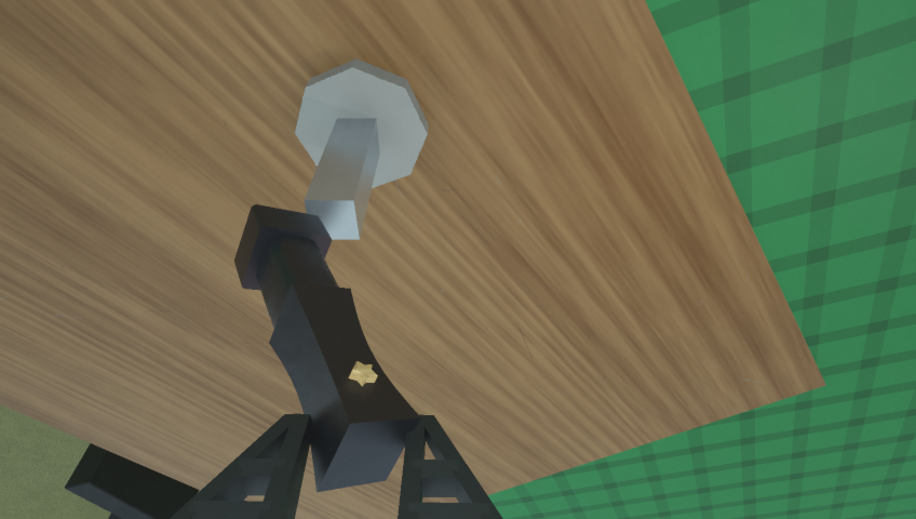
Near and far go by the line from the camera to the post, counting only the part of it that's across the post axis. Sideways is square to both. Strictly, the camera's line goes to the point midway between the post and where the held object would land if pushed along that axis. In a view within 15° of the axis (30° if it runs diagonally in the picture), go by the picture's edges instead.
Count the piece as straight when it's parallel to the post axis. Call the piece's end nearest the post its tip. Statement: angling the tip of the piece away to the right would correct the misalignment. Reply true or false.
true
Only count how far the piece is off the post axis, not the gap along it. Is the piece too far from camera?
Yes
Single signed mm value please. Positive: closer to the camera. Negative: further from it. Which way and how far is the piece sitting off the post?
-6.9
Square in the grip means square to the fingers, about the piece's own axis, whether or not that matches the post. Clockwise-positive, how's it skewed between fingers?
+28°
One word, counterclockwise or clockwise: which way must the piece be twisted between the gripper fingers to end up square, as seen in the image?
counterclockwise
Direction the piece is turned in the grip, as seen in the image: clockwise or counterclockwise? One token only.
clockwise
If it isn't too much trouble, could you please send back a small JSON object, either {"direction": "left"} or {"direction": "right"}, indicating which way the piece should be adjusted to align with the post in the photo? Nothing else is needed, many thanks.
{"direction": "right"}
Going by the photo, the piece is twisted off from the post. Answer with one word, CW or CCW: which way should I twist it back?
CCW
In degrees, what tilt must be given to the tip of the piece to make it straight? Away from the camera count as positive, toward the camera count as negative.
-15°
